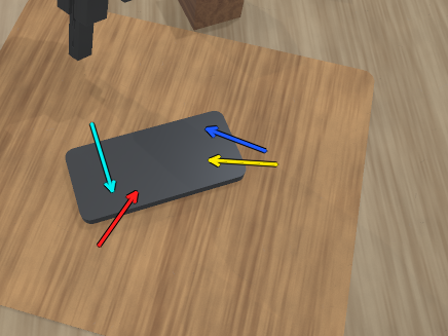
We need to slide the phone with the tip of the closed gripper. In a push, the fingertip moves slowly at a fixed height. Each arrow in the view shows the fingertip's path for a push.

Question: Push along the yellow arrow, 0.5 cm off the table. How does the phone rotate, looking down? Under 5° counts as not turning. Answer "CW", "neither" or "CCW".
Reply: neither
